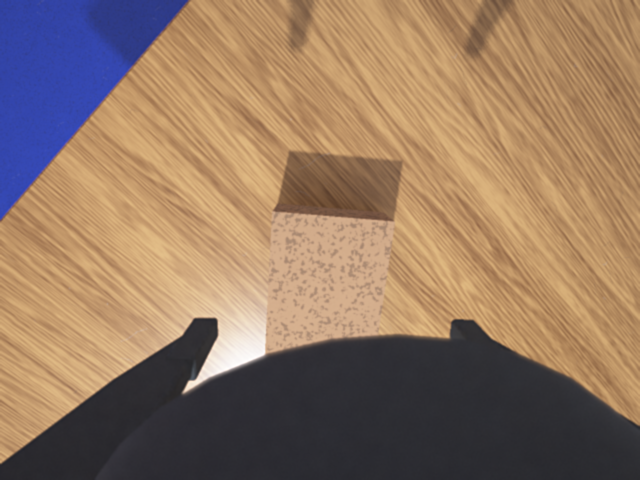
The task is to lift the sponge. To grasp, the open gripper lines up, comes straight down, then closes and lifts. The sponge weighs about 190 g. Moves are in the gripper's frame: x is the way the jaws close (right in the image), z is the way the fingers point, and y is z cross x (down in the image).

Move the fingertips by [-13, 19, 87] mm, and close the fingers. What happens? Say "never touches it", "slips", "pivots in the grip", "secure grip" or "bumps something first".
bumps something first
